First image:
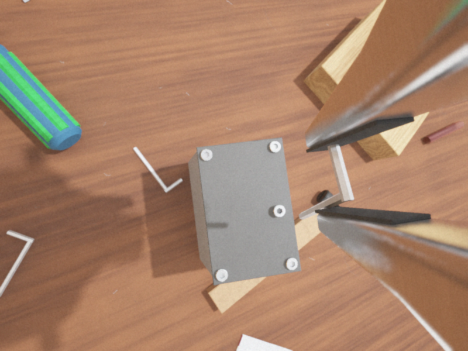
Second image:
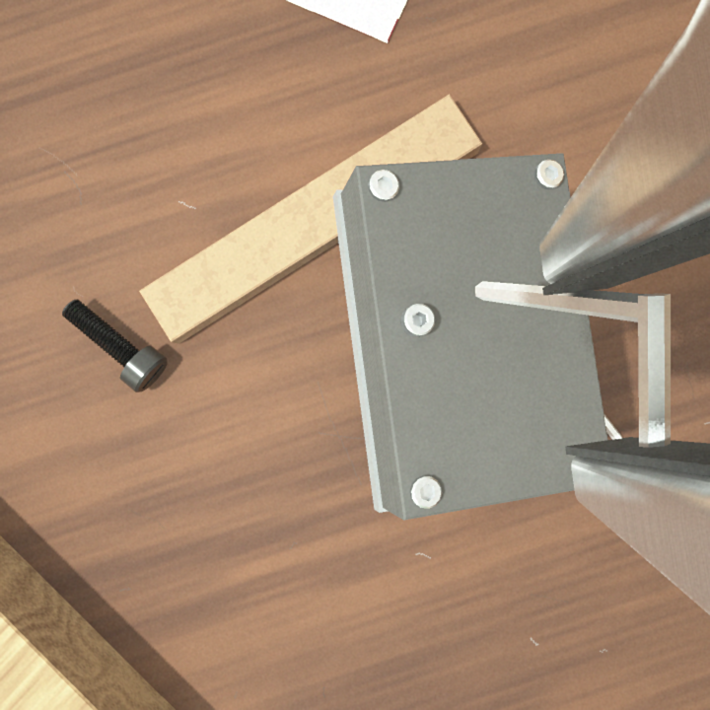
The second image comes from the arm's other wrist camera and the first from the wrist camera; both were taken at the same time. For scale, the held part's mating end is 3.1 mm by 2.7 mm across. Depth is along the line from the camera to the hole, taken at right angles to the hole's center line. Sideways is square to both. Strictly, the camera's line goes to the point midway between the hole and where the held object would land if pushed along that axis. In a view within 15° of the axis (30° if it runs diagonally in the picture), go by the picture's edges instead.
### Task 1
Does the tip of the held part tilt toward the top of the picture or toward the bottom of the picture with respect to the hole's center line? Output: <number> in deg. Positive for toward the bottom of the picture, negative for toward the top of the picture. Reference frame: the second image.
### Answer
-13
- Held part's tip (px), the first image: (302, 216)
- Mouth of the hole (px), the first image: (279, 211)
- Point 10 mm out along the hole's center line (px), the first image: (284, 212)
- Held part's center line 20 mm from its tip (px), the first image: (317, 208)
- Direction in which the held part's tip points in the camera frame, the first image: [-0.03, 0.29, 0.96]
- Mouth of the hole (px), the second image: (420, 319)
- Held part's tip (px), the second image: (482, 290)
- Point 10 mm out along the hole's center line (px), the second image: (434, 312)
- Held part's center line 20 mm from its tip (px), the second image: (543, 297)
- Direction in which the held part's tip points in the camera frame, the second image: [-0.24, -0.14, 0.96]
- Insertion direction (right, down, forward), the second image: [-0.19, 0.08, 0.98]
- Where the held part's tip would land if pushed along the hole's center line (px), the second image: (418, 320)
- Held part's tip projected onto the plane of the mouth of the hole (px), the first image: (280, 210)

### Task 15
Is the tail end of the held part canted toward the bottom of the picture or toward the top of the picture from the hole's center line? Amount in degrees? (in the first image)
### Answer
Up, 13°
